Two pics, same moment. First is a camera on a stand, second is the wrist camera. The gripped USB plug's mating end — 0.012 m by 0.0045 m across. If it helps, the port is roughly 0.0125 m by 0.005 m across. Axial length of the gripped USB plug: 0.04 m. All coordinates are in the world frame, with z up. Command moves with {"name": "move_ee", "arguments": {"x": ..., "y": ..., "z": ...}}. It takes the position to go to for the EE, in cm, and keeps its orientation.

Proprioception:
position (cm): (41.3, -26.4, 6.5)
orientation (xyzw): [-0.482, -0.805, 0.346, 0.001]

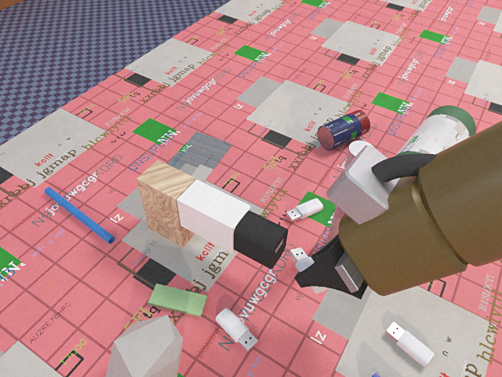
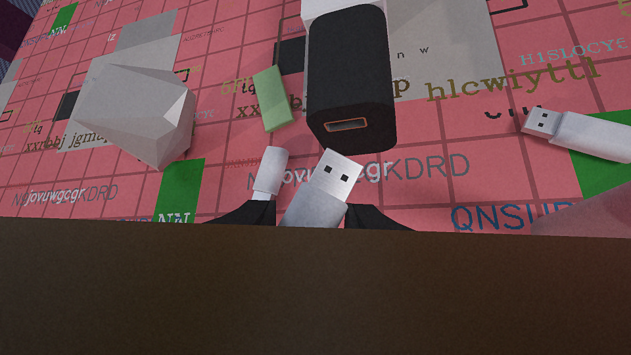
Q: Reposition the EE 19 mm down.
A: {"name": "move_ee", "arguments": {"x": 41.3, "y": -26.4, "z": 4.6}}
